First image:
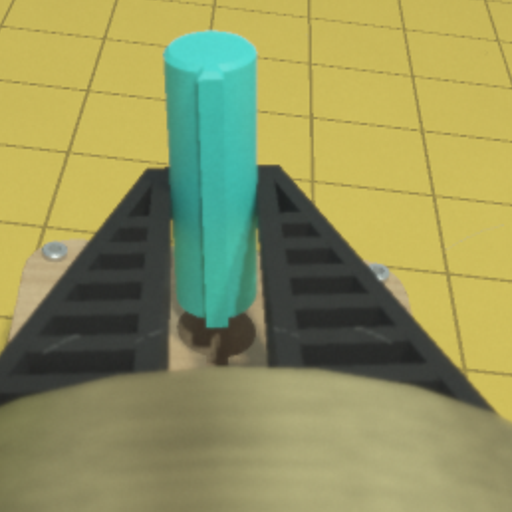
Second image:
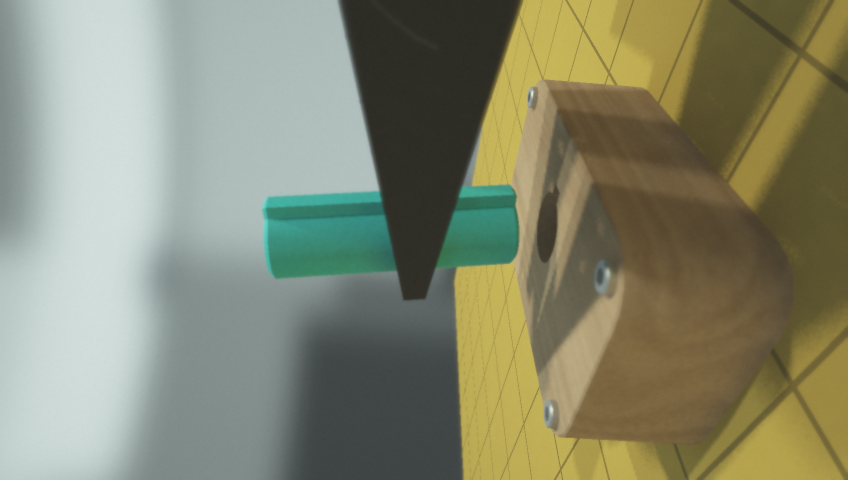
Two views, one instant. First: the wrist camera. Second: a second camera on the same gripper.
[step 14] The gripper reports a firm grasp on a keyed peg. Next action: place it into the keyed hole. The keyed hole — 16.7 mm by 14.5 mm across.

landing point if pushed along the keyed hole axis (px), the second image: [546, 231]
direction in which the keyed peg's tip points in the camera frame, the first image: [0.01, 0.83, 0.56]
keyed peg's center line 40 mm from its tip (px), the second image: [310, 240]
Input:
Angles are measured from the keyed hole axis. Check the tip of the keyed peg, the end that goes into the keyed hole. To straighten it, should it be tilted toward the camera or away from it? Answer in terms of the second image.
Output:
Toward the camera
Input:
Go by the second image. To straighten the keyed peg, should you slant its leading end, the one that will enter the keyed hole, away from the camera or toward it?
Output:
toward
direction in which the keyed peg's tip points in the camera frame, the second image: [0.99, -0.06, 0.09]
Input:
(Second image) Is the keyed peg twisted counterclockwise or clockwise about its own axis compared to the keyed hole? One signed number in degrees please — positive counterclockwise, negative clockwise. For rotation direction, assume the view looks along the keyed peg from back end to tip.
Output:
0
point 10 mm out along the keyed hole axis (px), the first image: [222, 287]
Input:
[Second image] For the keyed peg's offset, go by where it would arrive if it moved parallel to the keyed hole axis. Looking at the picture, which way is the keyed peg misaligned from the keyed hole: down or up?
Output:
Down
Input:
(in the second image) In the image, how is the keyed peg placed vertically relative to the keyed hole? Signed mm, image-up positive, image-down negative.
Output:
-1 mm
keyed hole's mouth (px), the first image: [216, 329]
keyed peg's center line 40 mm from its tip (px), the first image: [210, 93]
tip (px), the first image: [216, 297]
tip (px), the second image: [510, 228]
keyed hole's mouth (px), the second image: [546, 227]
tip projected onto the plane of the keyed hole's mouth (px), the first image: [212, 327]
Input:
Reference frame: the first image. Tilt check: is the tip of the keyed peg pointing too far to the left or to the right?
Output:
right
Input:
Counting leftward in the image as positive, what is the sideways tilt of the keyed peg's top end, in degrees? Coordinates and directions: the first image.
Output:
7°
